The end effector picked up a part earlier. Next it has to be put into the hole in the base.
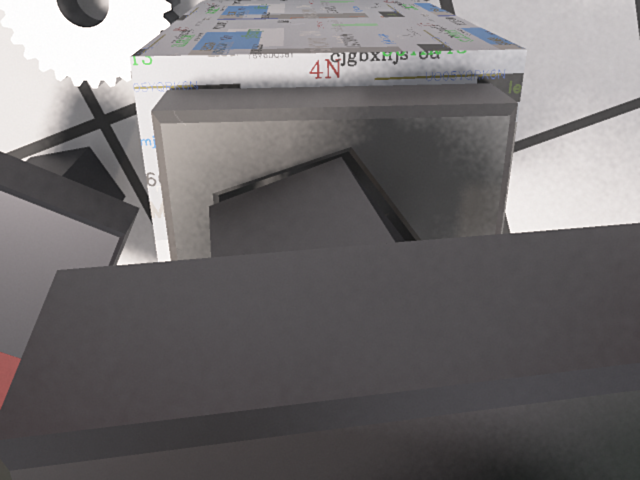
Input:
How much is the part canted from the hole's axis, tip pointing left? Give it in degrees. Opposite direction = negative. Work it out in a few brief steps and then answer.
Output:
Tip at (305, 260)
30 mm back along its center line: (348, 389)
If it were straight, that would be at (313, 390)
The difference has a component of 35.1 px right
At about 9.19 px/mm, that's 35.1 / 9.19 = 3.8 mm
Its tail end leans asin(3.8 / 30) = 7° that way, so its tip points left
So: 7
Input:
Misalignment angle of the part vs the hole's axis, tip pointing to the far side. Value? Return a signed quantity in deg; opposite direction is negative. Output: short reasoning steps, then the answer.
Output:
Tip at (305, 260)
30 mm back along its center line: (348, 389)
If it were straight, that would be at (313, 390)
The difference has a component of 3.6 px to the far side
At about 7.25 px/mm, that's 3.6 / 7.25 = 0.5 mm
Its tail end leans asin(0.5 / 30) = 1° that way, so its tip points to the near side
So: -1
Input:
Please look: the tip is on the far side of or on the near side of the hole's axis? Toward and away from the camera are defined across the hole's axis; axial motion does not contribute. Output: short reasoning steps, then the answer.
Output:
Tip at (305, 260), hole at (313, 254)
Gap along the axis ≈ 5.7 mm
Pushed straight in, it lands at (304, 243)
Its miss has a component of 12.1 px to the near side
Scale that way ≈ 5.53 px/mm
Offset = 12.1 / 5.53 = 2.2 mm
So: near side
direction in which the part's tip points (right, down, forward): [-0.18, -0.44, 0.88]
